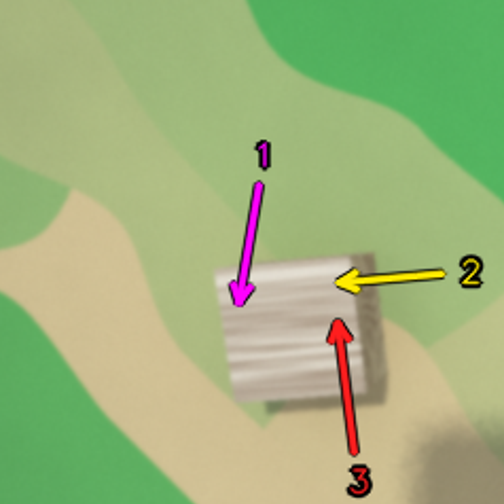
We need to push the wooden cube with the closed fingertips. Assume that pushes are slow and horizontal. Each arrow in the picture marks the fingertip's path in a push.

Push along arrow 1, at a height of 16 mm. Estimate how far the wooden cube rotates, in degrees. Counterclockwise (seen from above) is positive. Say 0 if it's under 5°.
32
